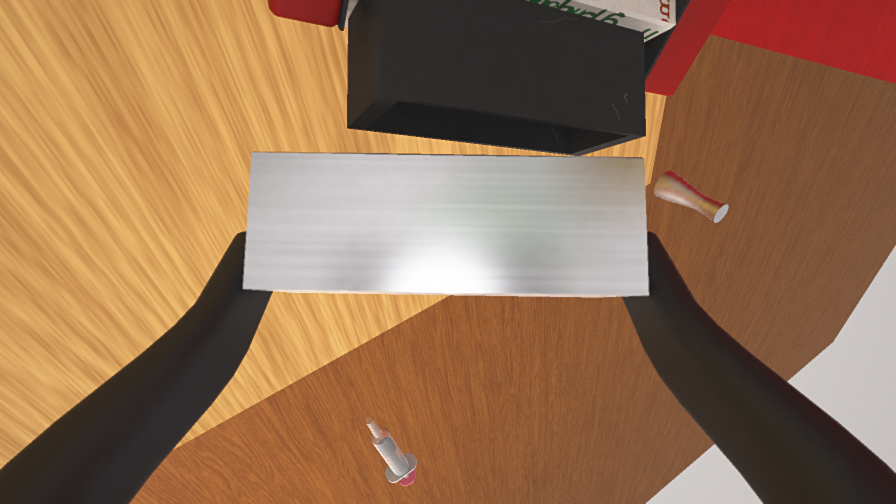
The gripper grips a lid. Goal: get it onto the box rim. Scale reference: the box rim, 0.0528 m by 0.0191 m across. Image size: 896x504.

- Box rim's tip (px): [500, 132]
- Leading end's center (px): [447, 174]
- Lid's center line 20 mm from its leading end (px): [445, 290]
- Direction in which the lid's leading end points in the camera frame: [0.02, -0.99, 0.12]
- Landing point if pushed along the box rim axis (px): [447, 123]
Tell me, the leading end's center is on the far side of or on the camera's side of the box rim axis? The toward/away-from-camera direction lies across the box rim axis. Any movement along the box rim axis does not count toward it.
Camera's side
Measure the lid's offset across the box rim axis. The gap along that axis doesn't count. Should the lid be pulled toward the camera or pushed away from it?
pushed
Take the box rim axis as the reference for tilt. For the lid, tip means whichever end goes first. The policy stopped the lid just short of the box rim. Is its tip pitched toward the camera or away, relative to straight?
Its tip is pitched away from the camera.
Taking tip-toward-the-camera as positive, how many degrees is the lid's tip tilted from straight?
-4 degrees
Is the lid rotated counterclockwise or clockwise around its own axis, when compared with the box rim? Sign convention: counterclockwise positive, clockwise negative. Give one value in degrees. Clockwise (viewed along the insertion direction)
25
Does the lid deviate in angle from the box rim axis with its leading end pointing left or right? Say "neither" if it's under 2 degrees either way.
neither
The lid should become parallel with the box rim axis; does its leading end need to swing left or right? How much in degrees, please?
Left, 1 degree
